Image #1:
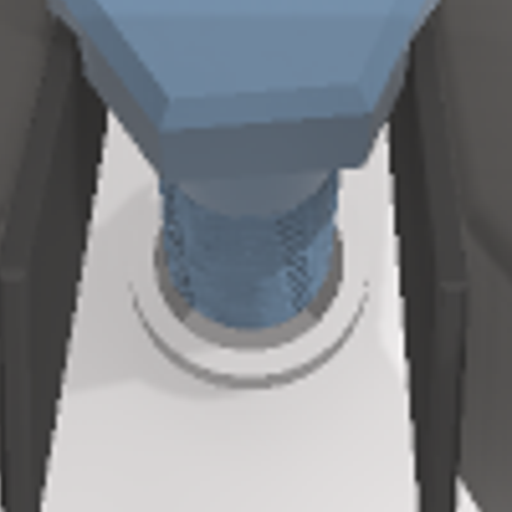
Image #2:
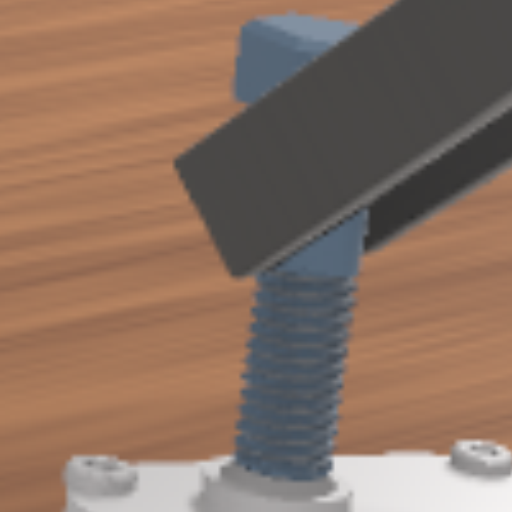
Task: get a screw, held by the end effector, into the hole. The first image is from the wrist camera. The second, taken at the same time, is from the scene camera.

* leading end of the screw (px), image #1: [248, 253]
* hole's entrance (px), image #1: [249, 257]
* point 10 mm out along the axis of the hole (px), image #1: [248, 201]
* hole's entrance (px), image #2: [278, 478]
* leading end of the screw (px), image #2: [281, 465]
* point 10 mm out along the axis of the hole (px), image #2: [291, 379]
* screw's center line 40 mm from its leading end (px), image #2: [336, 52]
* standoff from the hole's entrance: 1 mm
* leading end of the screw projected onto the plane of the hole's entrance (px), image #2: [279, 479]
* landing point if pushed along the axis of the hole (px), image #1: [249, 260]
